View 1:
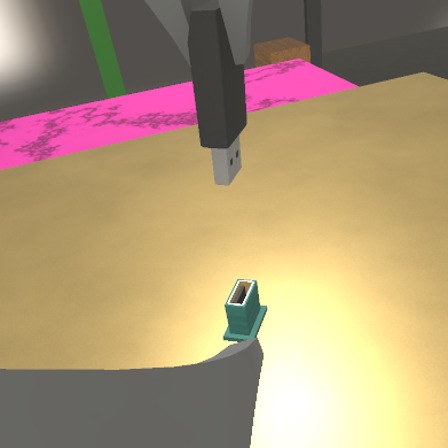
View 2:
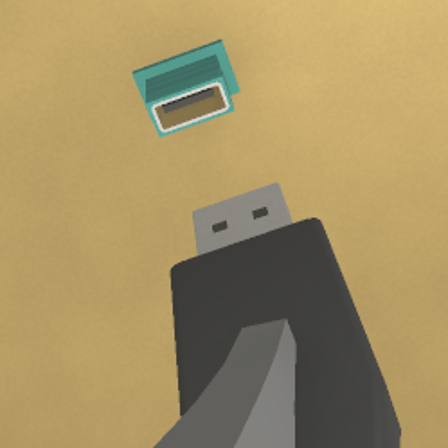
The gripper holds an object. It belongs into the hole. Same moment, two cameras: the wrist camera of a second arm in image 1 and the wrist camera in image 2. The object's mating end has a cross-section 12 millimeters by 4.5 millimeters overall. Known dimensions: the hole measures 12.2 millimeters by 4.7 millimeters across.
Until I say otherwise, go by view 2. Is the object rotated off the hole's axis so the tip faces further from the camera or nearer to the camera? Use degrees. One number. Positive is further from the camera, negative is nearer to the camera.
-3.9

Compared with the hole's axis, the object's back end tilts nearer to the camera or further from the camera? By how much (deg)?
Further, 3.9°
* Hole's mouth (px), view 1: [241, 292]
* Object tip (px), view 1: [228, 176]
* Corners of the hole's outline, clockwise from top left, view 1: [239, 281], [252, 282], [242, 304], [228, 303]
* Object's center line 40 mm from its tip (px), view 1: [214, 19]
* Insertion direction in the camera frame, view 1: [0.13, 0.77, 0.62]
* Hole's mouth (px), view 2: [190, 107]
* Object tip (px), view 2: [239, 209]
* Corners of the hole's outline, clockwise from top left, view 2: [154, 107], [217, 84], [226, 107], [163, 129]
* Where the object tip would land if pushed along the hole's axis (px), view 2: [214, 99]
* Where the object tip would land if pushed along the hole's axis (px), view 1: [245, 284]

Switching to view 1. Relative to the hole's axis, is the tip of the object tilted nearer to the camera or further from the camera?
Further

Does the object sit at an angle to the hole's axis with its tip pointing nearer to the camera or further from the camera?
Further

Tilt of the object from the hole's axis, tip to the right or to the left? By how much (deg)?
Left, 3.4°
